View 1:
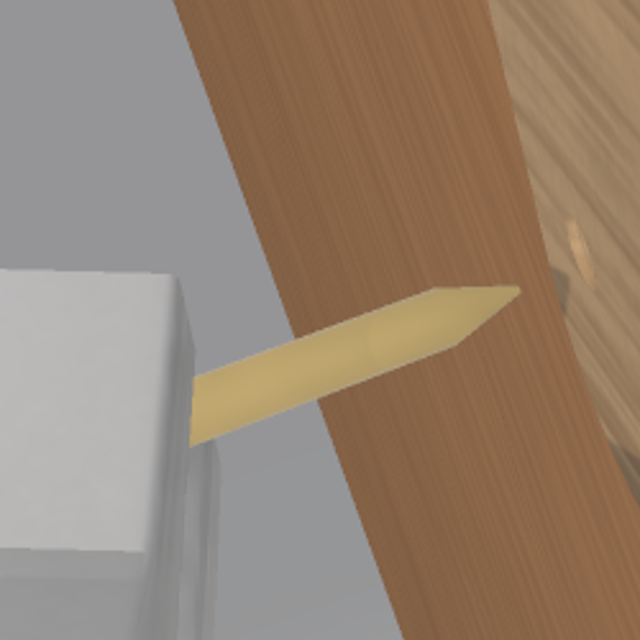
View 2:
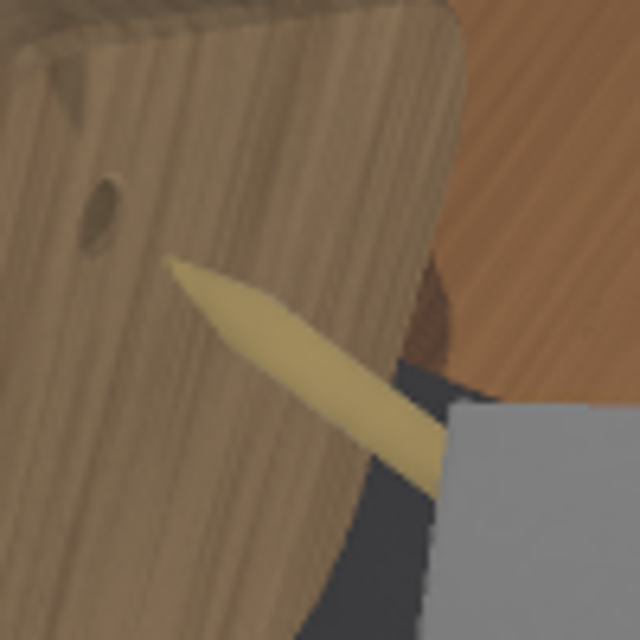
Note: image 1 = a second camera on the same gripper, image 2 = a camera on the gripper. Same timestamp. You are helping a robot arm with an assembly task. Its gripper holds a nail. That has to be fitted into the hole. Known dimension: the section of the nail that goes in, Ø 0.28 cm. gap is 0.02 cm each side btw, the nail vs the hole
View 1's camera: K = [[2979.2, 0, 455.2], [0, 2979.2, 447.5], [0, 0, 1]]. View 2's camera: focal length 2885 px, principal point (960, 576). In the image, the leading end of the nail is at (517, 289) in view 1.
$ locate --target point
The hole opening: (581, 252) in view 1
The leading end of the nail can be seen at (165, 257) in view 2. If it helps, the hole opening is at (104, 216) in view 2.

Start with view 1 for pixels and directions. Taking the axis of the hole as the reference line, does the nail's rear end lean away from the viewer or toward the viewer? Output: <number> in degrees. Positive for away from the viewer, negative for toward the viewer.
-22
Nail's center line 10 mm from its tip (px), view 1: (337, 357)
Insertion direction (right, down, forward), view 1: [0.94, -0.33, 0.12]
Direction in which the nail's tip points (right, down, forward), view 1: [0.82, -0.33, 0.47]
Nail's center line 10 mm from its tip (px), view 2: (354, 399)
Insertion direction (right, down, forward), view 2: [-0.91, -0.38, 0.14]
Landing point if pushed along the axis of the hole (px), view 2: (96, 229)
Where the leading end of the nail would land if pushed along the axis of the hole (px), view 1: (586, 265)
